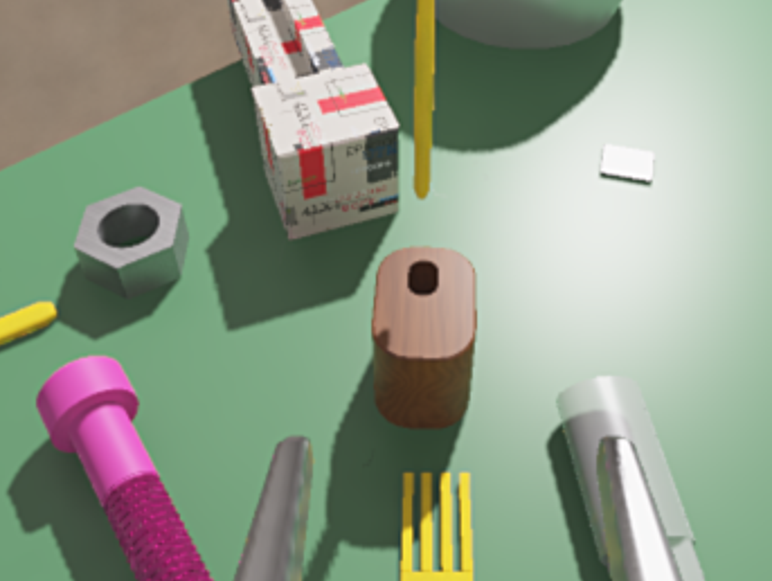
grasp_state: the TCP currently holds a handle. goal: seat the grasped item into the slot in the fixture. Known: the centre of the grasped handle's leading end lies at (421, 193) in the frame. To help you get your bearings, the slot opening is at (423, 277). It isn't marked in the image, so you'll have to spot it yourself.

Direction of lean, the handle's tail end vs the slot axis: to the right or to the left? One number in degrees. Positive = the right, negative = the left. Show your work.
Leading end at (421, 193)
50 mm back along its center line: (425, 42)
If it were straight, that would be at (424, 46)
The difference has a component of 0.7 px to the right
At about 4.17 px/mm, that's 0.7 / 4.17 = 0.2 mm
Its tail end leans asin(0.2 / 50) = 0° that way
Answer: 0
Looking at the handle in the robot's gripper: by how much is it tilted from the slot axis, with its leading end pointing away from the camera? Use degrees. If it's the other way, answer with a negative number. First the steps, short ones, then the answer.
If it were straight, the handle would be seen about 44° from end-on
It's seen about 46° from end-on
Its tail end leans 46 - 44 = 2° further from the camera, so its leading end points nearer to the camera
Answer: -2
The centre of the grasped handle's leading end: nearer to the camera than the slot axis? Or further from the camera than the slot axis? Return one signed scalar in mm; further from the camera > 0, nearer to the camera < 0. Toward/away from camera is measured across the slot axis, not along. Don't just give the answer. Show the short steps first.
Leading end at (421, 193), slot at (423, 277)
Gap along the axis ≈ 28.2 mm
Pushed straight in, it lands at (420, 258)
Its miss has a component of 19.0 px further from the camera
Scale that way ≈ 2.61 px/mm
Offset = 19.0 / 2.61 = 7.3 mm
Answer: 7.3
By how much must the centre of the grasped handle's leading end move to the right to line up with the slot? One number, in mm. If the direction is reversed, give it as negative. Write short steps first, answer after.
Leading end at (421, 193), slot at (423, 277)
Gap along the axis ≈ 28.2 mm
Pushed straight in, it lands at (420, 258)
Its miss has a component of 3.0 px to the left
Scale that way ≈ 3.36 px/mm
Offset = 3.0 / 3.36 = 0.9 mm
Answer: 0.9
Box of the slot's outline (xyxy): [407, 260, 439, 296]
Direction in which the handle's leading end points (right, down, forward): [-0.03, 0.74, 0.67]
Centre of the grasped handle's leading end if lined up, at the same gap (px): (424, 212)
